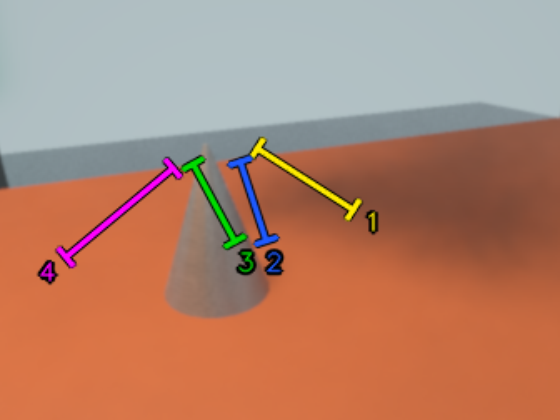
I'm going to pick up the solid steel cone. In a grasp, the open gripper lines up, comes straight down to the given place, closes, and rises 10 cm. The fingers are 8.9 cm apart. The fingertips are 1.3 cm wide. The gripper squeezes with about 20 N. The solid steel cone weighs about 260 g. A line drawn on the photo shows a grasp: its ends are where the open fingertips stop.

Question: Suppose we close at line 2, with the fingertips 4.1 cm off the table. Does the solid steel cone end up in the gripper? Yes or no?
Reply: No
